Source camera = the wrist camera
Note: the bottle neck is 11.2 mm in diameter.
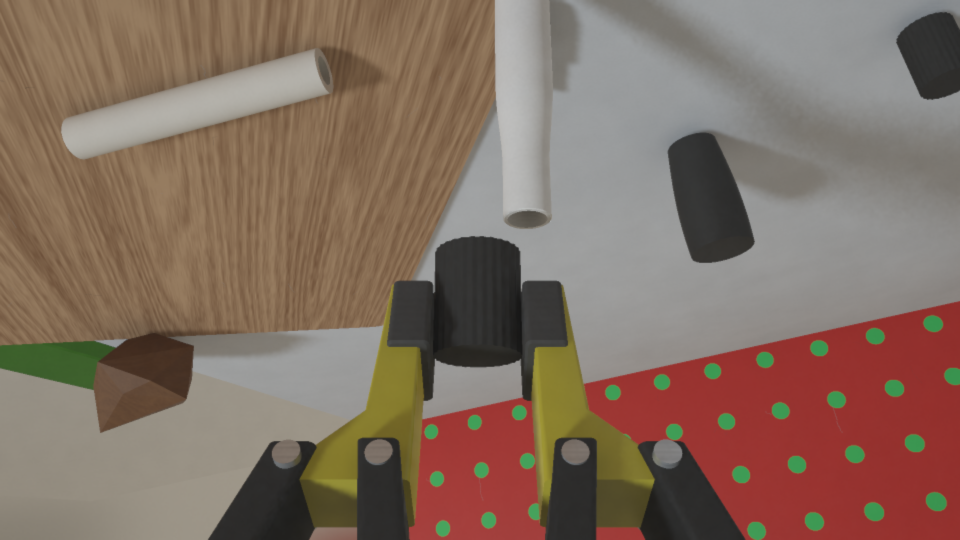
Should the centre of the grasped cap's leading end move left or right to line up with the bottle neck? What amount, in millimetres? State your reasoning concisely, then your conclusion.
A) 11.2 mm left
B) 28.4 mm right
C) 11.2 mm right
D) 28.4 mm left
Leading end at (477, 253), bottle neck at (527, 219)
Gap along the axis ≈ 10.7 mm
Pushed straight on, it lands at (477, 209)
Its miss has a component of 49.5 px left
Scale that way ≈ 4.42 px/mm
Offset = 49.5 / 4.42 = 11.2 mm
Answer: C
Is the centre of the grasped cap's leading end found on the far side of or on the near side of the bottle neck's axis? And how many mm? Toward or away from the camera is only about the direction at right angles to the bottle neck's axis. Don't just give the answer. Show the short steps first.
Leading end at (477, 253), bottle neck at (527, 219)
Gap along the axis ≈ 10.7 mm
Pushed straight on, it lands at (477, 209)
Its miss has a component of 11.1 px to the near side
Scale that way ≈ 1.93 px/mm
Offset = 11.1 / 1.93 = 5.8 mm
Answer: 5.8 mm to the near side
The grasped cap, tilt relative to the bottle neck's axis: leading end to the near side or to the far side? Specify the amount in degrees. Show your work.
If it were straight, the grasped cap would be seen about 67° from end-on
It's seen about 67° from end-on
Its tail end leans 67 - 67 = 0°
Answer: 0°
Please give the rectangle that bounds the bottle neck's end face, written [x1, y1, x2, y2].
[503, 208, 551, 229]
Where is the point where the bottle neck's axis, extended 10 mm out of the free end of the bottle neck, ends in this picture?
(528, 259)
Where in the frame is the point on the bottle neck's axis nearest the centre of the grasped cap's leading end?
(528, 262)
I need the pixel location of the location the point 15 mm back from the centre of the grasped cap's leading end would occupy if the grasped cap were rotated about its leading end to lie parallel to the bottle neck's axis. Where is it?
(477, 319)
